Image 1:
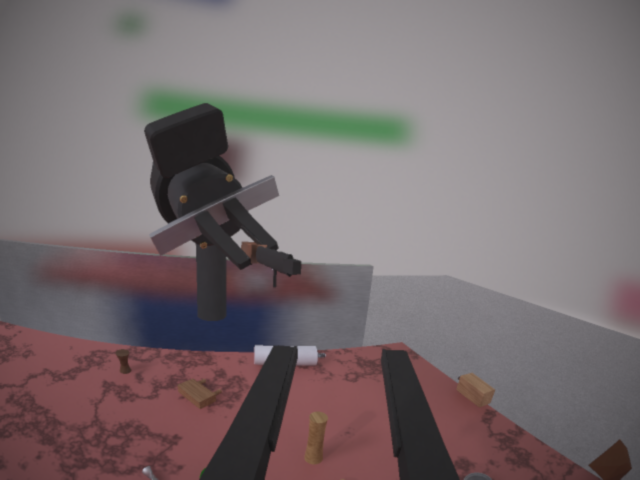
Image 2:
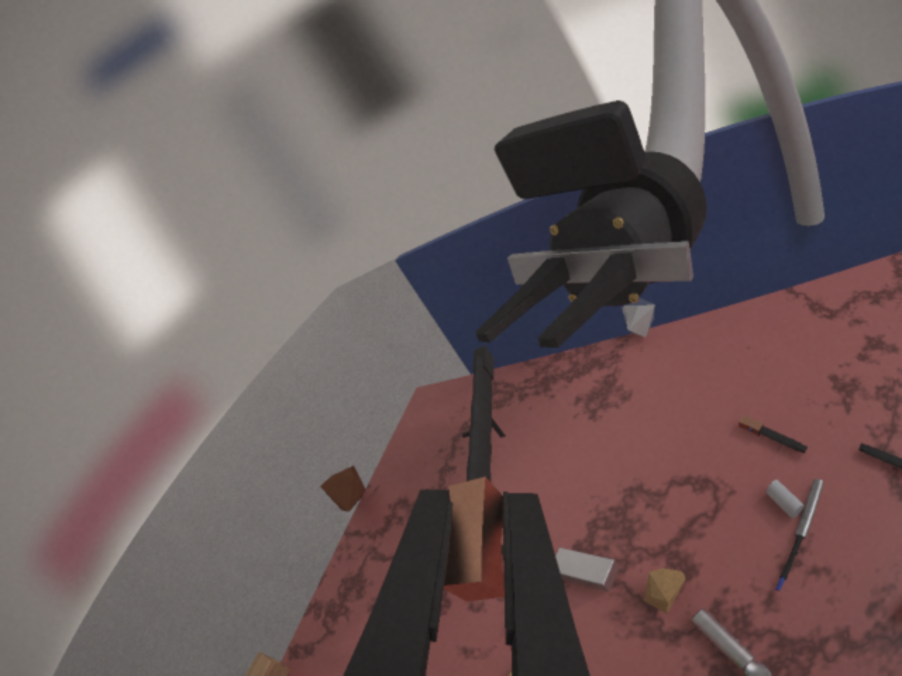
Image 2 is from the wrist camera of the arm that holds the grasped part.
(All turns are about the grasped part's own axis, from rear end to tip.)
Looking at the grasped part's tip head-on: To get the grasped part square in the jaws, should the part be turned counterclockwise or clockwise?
Counterclockwise
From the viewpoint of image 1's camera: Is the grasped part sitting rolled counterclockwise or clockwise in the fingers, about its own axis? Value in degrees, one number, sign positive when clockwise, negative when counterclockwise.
29.3
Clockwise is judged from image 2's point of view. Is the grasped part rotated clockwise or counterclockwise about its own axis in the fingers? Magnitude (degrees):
Counterclockwise, 29.3°
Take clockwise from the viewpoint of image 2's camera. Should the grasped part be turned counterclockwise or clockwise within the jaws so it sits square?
Clockwise
